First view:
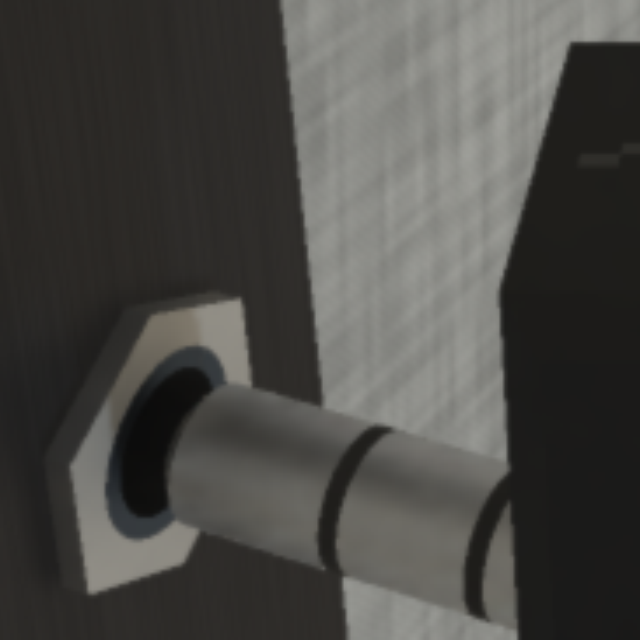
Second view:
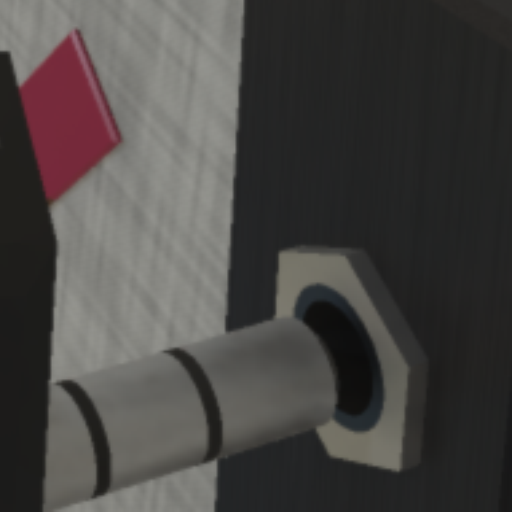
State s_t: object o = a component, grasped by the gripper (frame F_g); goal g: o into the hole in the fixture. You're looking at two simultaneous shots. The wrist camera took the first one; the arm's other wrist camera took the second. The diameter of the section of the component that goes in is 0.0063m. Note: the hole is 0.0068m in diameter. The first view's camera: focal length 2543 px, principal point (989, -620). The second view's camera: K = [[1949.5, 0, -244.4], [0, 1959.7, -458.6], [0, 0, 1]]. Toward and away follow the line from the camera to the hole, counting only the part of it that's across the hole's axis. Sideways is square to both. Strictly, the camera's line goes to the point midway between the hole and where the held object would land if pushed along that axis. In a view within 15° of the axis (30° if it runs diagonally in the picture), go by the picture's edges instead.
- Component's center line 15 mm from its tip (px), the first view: (472, 533)
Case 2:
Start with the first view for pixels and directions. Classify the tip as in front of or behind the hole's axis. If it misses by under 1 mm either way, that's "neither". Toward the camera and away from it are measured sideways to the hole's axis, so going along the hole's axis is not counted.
neither
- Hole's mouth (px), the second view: (337, 357)
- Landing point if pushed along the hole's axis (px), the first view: (166, 439)
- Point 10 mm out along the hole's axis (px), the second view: (200, 398)
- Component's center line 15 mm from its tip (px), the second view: (104, 430)
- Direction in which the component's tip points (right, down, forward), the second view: [0.93, -0.10, 0.36]
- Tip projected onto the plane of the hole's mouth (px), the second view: (337, 360)
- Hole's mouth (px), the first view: (167, 441)
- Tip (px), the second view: (315, 366)
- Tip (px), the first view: (196, 448)
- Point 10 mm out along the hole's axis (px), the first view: (347, 495)
